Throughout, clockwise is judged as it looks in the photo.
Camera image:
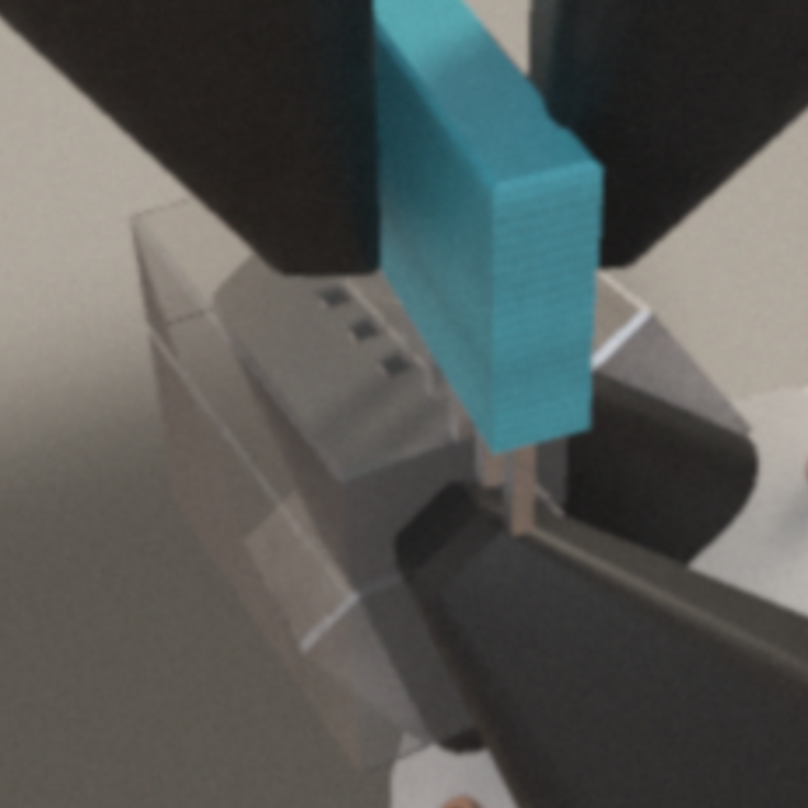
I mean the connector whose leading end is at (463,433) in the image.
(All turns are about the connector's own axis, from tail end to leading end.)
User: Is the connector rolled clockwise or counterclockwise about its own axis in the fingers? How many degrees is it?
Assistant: 19 degrees counterclockwise

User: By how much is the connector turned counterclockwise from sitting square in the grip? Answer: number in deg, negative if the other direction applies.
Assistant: +19

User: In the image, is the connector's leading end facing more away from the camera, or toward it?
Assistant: Away
